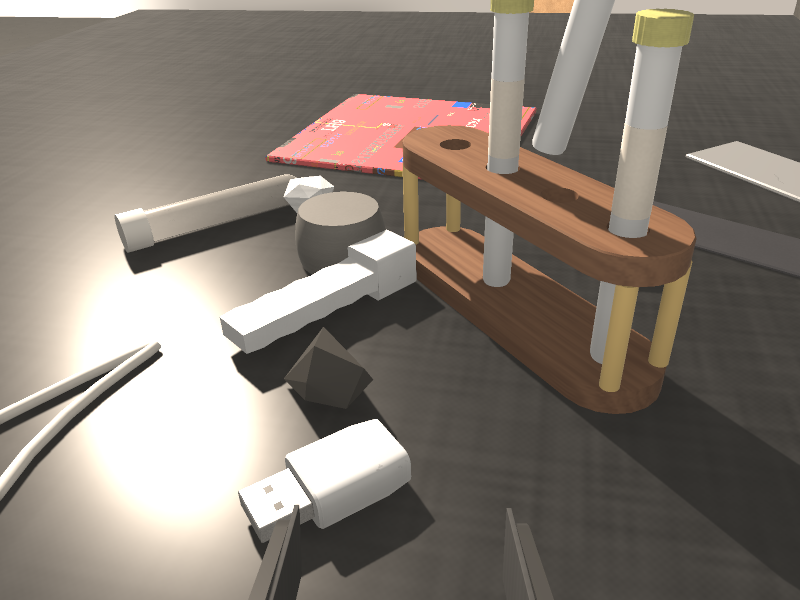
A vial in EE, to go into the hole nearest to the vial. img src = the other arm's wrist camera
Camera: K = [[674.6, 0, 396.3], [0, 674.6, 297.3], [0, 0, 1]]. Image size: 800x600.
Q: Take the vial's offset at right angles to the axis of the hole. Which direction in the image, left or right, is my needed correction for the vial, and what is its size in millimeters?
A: Right, 4.1 mm

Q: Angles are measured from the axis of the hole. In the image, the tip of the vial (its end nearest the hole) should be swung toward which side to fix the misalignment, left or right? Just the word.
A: right

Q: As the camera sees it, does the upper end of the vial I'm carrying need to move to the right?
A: No

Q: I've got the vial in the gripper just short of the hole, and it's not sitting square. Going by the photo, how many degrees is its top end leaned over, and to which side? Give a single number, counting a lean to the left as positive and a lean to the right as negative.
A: -11.7°

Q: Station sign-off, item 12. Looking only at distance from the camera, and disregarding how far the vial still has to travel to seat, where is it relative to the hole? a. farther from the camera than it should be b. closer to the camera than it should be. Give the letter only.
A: a
